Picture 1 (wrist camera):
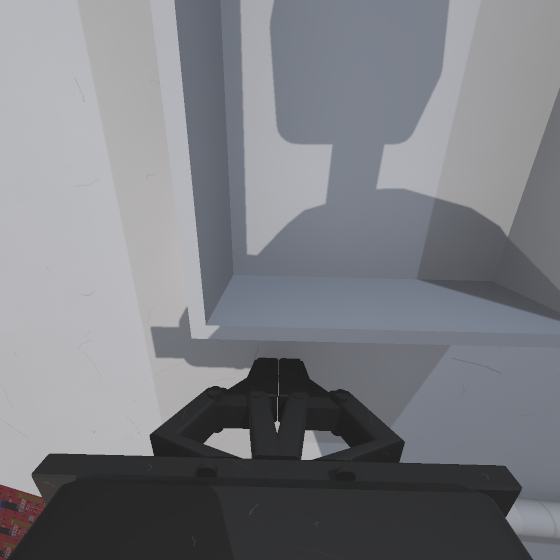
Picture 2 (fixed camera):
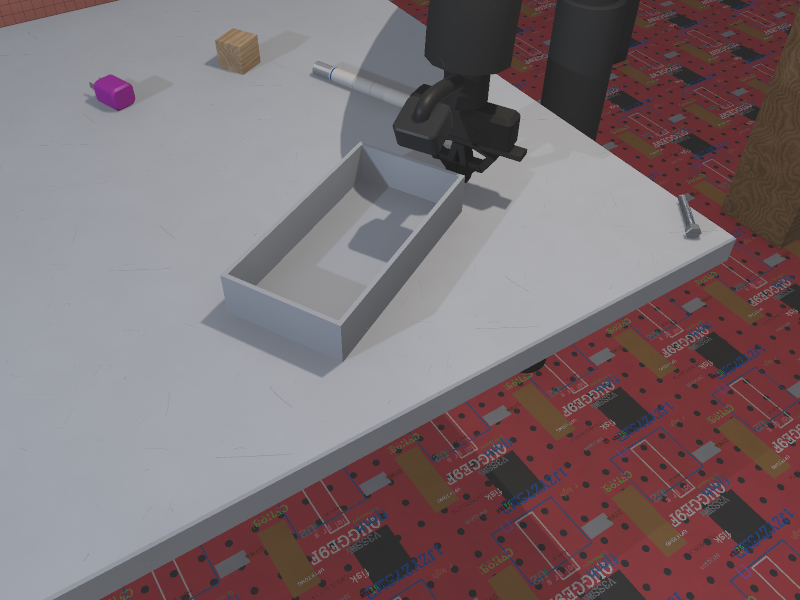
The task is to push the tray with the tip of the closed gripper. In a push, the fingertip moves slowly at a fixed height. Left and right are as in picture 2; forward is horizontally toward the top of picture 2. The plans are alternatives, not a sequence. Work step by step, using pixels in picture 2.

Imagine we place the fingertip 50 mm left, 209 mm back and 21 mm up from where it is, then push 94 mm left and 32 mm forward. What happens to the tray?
Center of mass: [352, 246]
Path: [409, 318] to [288, 288]
Looking along the push, its line passes 77 mm left of the center of mass.
Pushing on the left turns it clockwise.
Answer: It slides, and turns clockwise by about 35° (seen from above).

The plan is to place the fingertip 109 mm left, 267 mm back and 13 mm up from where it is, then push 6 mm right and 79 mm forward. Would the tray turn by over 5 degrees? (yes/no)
Center of mass: [352, 246]
Path: [326, 384] to [341, 305]
The line of the push goes through the center of mass.
That leaves almost no lever to turn it.
Answer: no

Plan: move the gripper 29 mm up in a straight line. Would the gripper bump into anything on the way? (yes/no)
Path of the gripper's tip: [458, 177] to [460, 152]
Height above the table: 6 mm to 35 mm
Nothing is in the way.
Answer: no

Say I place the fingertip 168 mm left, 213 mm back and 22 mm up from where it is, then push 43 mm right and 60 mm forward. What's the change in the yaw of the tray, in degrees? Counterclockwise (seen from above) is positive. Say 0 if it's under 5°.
Center of mass: [352, 246]
Path: [251, 319] to [315, 265]
Looking along the push, its line passes 2 mm right of the center of mass.
That leaves almost no lever to turn it.
Answer: 0

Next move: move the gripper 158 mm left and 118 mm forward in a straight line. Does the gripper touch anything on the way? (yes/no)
Path of the gripper's tip: [458, 177] to [304, 109]
Height above the table: 6 mm to 6 mm
Nothing is in the way.
Answer: no

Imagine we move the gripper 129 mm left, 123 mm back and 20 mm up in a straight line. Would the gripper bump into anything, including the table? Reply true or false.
Path of the gripper's tip: [458, 177] to [313, 243]
Height above the table: 6 mm to 26 mm
After 33 mm, a finger hits the tray at [426, 170].
Answer: true

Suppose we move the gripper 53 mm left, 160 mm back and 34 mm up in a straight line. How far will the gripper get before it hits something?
Path of the gripper's tip: [458, 177] to [404, 262]
Height above the table: 6 mm to 40 mm
After 31 mm, a finger hits the tray at [441, 172].
Answer: About 31 mm

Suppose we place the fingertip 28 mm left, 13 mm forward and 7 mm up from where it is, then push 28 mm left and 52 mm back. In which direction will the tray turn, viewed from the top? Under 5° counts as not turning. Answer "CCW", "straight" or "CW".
Center of mass: [352, 246]
Path: [430, 162] to [400, 195]
Looking along the push, its line passes 1 mm left of the center of mass.
That leaves almost no lever to turn it.
Answer: straight
